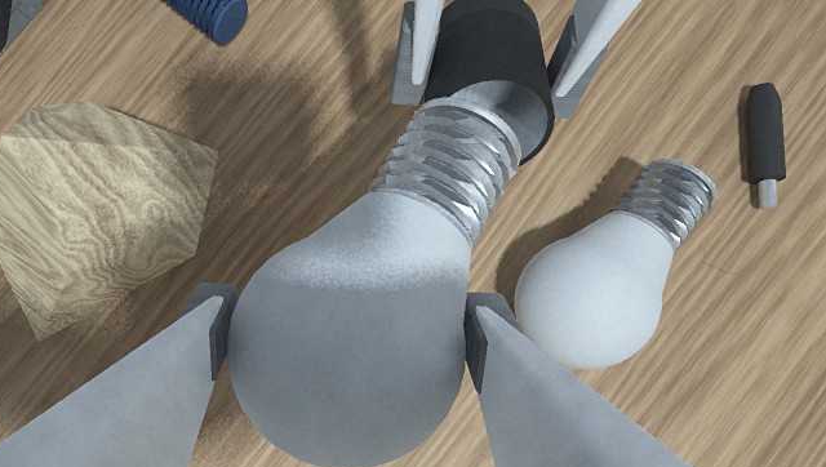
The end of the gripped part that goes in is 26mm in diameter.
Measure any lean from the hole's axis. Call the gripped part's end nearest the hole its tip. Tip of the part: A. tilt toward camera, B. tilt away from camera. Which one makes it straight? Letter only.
B
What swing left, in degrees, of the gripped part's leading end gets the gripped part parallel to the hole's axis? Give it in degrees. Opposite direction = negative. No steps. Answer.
28
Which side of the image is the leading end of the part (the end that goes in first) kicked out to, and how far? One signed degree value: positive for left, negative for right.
-28°
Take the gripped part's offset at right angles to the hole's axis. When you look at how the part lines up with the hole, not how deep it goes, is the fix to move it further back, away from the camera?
Yes
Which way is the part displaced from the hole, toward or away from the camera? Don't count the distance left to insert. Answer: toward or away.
toward
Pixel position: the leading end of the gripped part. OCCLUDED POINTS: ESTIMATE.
(467, 137)
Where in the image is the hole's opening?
(487, 129)
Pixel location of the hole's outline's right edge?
(547, 120)
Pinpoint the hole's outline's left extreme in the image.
(431, 137)
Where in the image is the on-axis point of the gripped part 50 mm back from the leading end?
(357, 328)
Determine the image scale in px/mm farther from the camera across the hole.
3.3
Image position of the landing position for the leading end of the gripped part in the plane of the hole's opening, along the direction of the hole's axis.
(465, 96)
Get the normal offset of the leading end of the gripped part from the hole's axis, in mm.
11.3 mm
